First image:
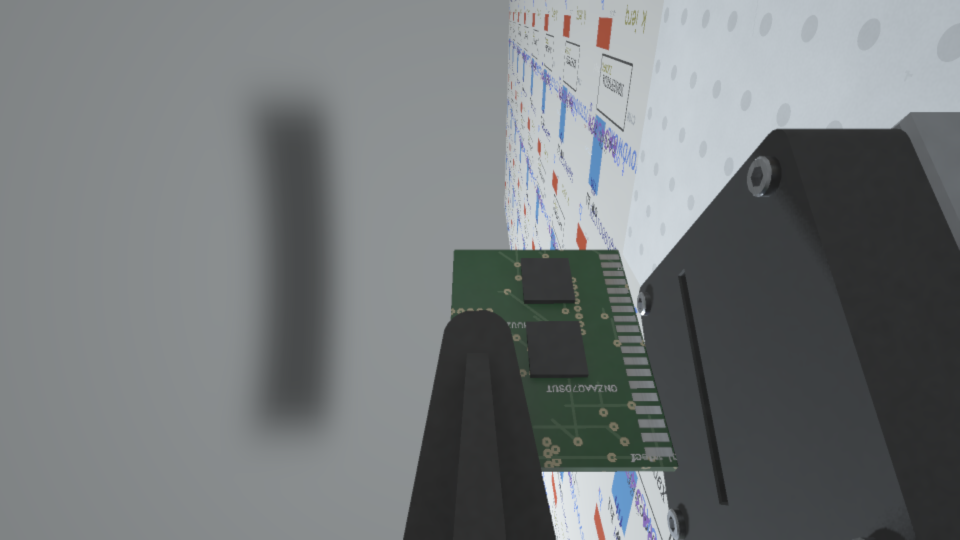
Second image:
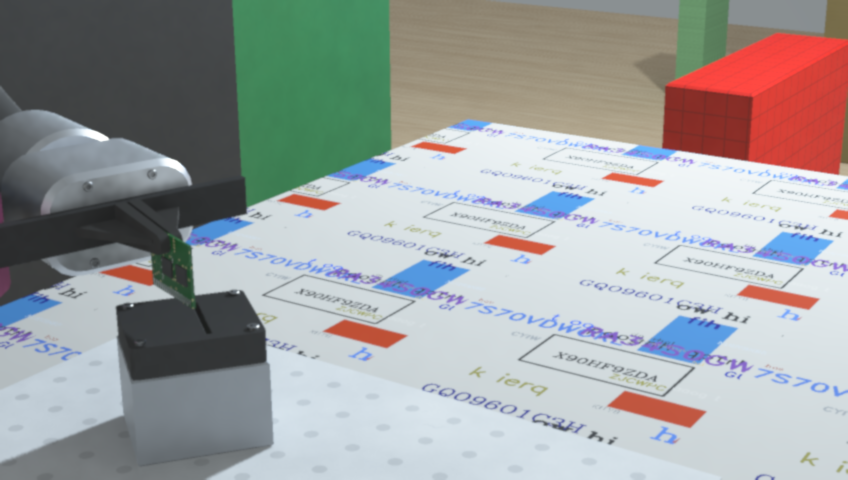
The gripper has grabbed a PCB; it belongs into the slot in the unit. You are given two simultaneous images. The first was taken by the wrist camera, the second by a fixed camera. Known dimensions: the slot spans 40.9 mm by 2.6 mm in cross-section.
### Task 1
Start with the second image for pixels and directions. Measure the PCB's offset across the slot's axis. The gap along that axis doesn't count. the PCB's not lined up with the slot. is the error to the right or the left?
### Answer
to the left
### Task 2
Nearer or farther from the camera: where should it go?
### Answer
farther
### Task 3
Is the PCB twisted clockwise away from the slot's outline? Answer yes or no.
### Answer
No
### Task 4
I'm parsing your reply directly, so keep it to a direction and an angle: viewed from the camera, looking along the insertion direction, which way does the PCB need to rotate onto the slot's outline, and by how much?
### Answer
clockwise 18.7°
